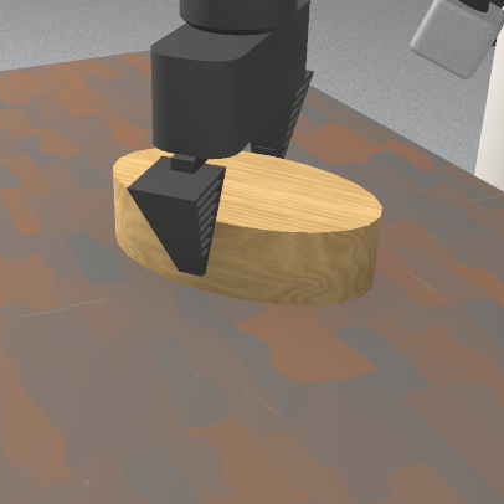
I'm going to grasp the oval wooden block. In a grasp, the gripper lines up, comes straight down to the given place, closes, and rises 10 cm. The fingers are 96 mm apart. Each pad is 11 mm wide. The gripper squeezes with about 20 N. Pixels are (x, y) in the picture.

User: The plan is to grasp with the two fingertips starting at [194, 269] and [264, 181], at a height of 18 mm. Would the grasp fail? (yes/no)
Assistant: no
